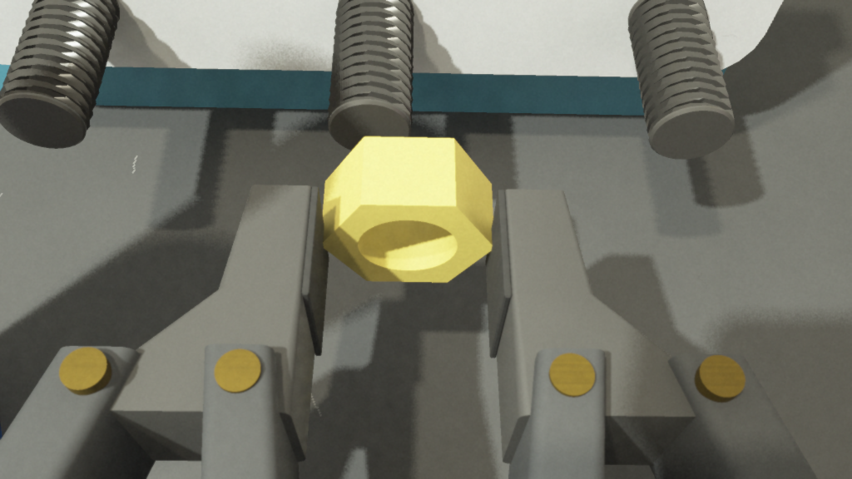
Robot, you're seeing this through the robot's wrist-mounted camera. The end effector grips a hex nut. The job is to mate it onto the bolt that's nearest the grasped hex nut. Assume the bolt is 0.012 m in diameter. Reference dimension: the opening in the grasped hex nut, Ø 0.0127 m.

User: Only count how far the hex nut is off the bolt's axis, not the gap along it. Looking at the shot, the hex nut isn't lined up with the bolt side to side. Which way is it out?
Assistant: Right
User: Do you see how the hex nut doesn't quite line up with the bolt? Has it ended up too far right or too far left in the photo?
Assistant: It's ended up too far right.
